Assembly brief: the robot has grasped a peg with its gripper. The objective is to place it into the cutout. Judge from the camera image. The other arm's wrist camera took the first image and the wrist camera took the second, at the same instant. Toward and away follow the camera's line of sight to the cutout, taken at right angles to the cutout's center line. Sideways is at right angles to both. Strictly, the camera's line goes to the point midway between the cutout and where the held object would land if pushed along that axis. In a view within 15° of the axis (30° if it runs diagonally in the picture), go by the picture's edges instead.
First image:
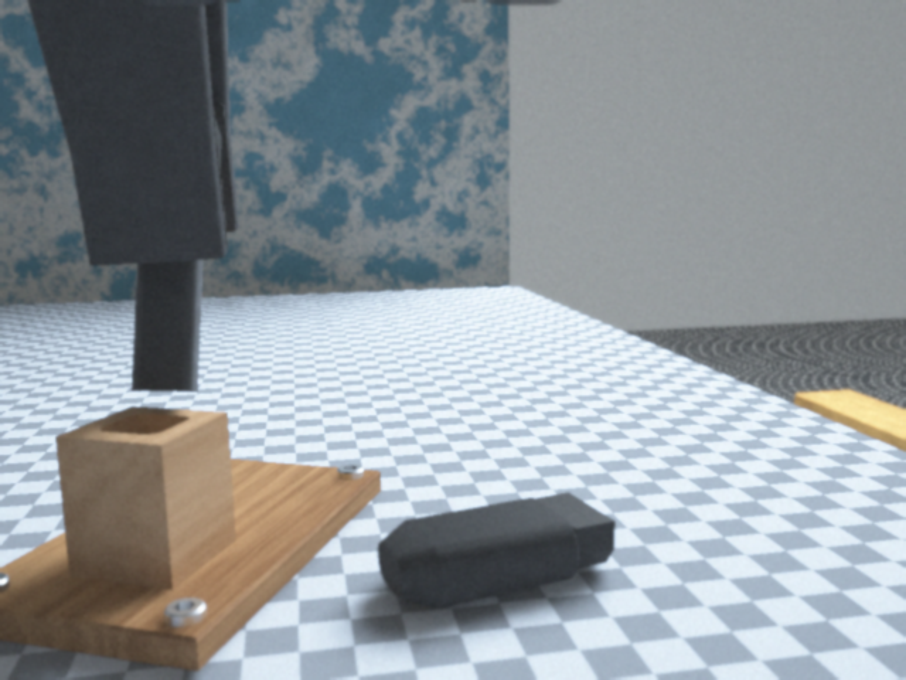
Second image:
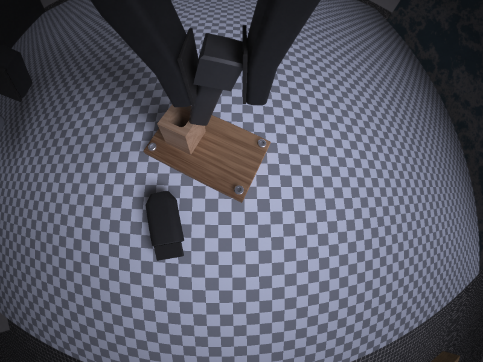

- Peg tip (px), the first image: (165, 391)
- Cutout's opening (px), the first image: (145, 423)
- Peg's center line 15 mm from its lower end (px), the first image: (168, 314)
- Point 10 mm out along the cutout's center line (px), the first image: (141, 368)
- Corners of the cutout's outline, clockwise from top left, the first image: (92, 431), (137, 412), (195, 416), (154, 435)
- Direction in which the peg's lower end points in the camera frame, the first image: [-0.02, 1.00, -0.07]
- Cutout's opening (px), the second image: (180, 116)
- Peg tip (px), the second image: (199, 116)
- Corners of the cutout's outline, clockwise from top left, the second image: (177, 106), (194, 113), (183, 128), (166, 121)
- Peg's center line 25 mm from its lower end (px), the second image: (207, 91)
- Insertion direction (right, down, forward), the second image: [-0.11, 0.29, 0.95]
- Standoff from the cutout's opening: 3 mm
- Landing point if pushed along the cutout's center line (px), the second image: (199, 119)
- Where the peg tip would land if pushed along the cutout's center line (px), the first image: (166, 406)
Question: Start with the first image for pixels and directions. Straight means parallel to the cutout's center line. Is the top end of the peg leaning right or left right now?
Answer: Right
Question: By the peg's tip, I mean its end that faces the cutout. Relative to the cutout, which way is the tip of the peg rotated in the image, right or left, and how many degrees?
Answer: Left, 6.5 degrees
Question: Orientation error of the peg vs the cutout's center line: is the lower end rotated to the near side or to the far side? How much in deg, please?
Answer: 12.9° to the near side
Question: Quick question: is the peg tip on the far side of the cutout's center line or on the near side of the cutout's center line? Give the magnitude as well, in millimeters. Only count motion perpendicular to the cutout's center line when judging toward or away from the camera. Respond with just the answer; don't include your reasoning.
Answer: 12 mm to the far side
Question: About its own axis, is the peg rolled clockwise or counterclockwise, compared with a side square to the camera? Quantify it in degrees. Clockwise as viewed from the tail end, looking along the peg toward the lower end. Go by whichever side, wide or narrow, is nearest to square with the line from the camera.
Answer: 9.1° clockwise
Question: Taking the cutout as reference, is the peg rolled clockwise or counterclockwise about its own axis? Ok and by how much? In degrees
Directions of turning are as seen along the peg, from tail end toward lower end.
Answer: 25.3° counterclockwise
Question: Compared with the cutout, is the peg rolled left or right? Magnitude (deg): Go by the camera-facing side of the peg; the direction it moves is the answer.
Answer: 25.3° right
